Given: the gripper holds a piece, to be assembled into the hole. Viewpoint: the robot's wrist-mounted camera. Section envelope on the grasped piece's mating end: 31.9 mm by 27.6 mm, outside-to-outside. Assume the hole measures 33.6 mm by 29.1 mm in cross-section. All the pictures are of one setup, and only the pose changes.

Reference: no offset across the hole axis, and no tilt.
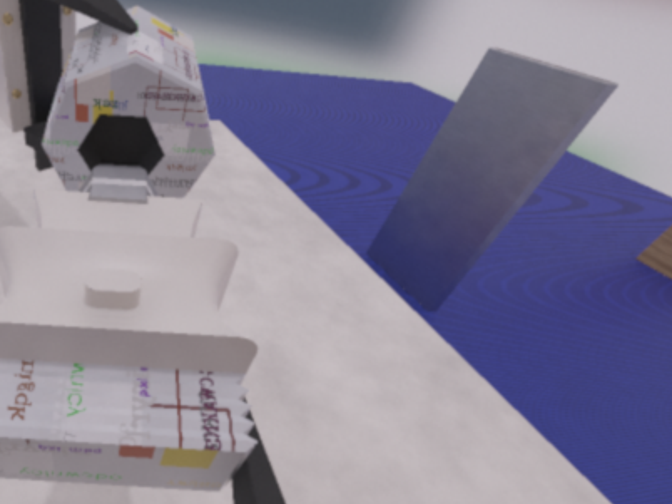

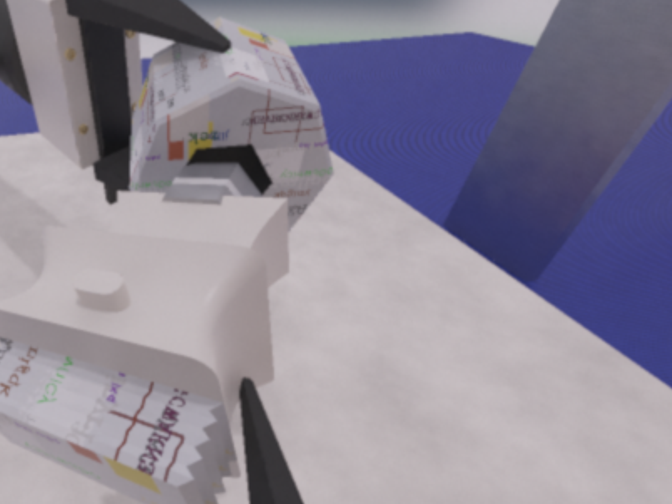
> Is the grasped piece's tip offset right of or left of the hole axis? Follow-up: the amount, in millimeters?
0.3 mm left

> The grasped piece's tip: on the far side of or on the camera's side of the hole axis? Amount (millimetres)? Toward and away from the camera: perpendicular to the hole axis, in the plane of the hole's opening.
2.3 mm to the camera's side

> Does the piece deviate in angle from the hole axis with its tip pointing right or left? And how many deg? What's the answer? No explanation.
25° right
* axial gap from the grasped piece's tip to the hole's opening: 7.5 mm

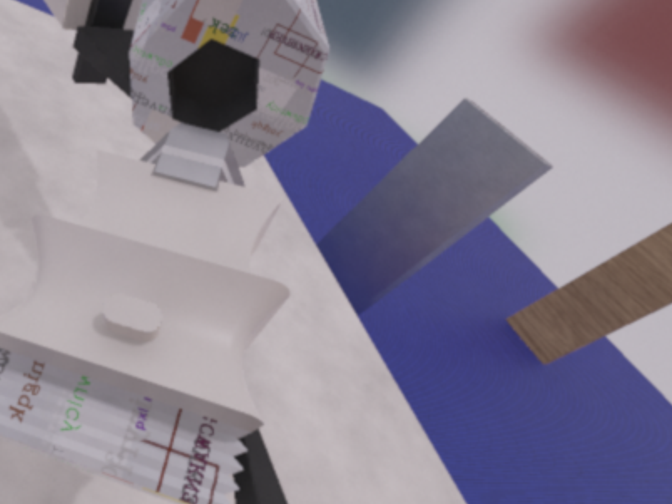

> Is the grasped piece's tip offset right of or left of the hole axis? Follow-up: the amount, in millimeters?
4.2 mm left

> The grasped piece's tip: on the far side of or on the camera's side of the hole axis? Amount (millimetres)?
2.1 mm to the far side

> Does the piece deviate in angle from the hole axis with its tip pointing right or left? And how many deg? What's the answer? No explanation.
12° right
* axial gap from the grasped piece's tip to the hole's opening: 32.7 mm

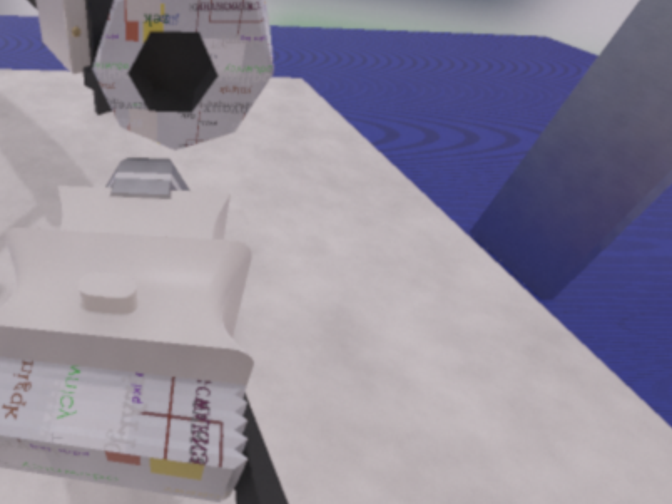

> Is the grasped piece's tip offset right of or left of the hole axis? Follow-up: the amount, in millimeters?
0.3 mm left

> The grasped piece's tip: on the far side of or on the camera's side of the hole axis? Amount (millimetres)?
14.5 mm to the far side

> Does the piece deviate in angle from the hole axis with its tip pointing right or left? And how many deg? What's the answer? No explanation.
0°
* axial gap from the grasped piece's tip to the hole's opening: 47.6 mm

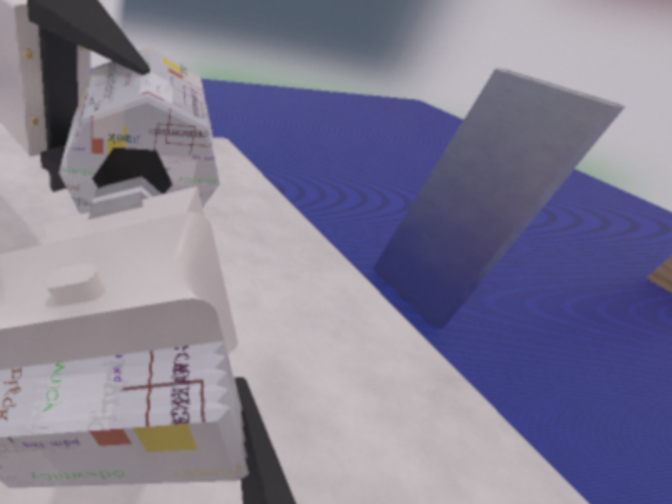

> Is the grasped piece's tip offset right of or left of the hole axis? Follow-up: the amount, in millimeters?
1.0 mm right

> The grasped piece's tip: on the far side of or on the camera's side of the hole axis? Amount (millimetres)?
8.4 mm to the camera's side

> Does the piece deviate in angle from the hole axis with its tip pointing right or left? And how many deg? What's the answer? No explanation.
3° right
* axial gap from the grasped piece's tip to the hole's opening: 30.7 mm

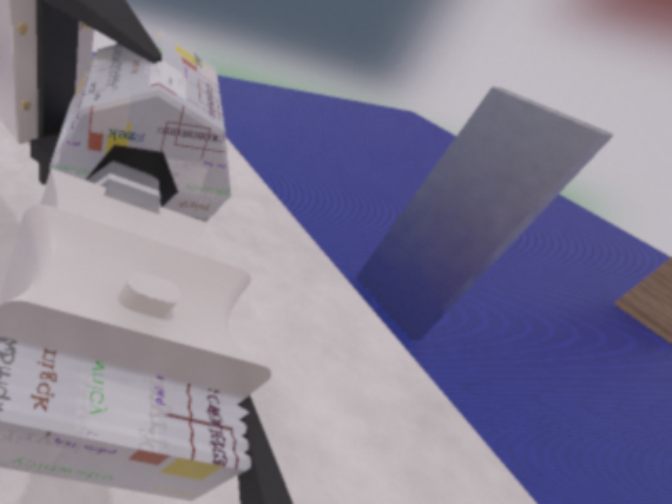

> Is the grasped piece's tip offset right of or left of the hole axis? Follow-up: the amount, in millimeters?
4.2 mm left

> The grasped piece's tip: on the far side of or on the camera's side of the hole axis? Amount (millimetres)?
2.0 mm to the camera's side

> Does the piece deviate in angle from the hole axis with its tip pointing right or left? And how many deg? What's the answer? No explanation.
3° left
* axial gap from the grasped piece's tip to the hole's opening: 9.8 mm

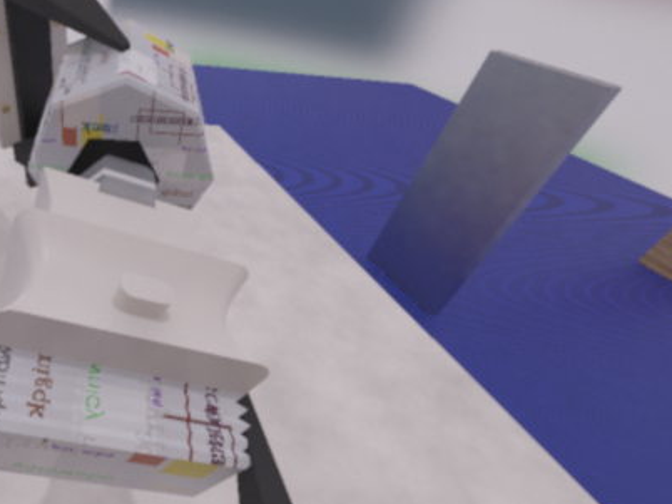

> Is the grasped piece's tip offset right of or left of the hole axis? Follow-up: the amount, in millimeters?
1.4 mm right

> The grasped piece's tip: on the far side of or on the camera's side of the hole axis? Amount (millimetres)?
2.2 mm to the camera's side

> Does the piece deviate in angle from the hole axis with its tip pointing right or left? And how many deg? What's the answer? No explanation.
1° left
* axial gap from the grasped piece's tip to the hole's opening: 9.2 mm

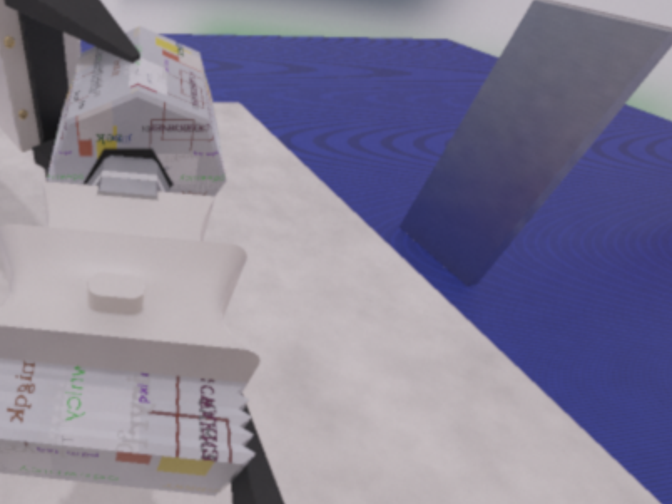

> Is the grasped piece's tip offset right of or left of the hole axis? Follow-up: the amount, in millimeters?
0.5 mm right

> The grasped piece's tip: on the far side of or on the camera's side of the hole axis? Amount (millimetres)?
8.8 mm to the camera's side

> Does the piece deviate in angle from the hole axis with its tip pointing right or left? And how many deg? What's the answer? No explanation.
2° right
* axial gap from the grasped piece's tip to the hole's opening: 13.6 mm
